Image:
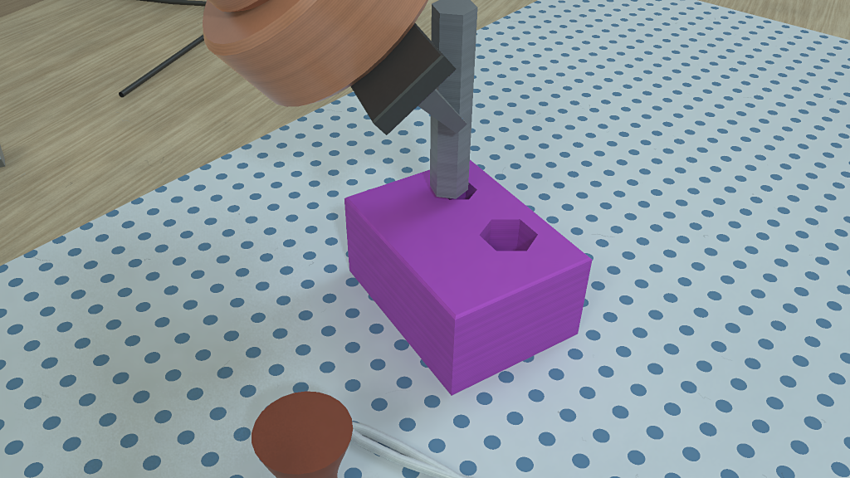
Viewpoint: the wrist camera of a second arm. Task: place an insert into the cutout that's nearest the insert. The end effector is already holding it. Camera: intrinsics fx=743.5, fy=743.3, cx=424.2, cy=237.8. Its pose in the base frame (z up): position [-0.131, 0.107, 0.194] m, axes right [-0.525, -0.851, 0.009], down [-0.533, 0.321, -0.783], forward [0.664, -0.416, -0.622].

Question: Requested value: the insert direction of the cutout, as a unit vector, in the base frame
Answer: [0.00, 0.00, -1.00]

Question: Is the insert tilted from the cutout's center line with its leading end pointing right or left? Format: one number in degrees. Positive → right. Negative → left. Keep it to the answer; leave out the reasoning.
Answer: 0

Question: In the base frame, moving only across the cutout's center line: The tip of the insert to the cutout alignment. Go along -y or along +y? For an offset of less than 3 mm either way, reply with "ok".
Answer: -y

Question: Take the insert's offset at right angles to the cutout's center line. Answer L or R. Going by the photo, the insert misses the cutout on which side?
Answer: L

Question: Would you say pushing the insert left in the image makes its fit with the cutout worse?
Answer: Yes

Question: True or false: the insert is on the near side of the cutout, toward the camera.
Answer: True

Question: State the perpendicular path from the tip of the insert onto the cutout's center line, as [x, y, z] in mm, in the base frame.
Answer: [0.0, -4.1, 0.0]

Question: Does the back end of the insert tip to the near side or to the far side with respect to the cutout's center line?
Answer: Near side

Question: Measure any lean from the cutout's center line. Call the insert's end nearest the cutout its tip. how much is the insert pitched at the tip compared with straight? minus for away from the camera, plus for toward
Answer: -3°

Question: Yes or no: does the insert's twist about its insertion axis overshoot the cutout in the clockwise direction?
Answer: Yes

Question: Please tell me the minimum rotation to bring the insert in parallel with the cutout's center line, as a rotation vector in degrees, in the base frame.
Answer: [2, 2, 0]
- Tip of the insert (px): x=448, y=187
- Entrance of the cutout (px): x=457, y=189
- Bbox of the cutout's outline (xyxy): [439, 180, 476, 199]
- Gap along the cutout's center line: 3 mm
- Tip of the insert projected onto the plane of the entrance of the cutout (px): x=448, y=193
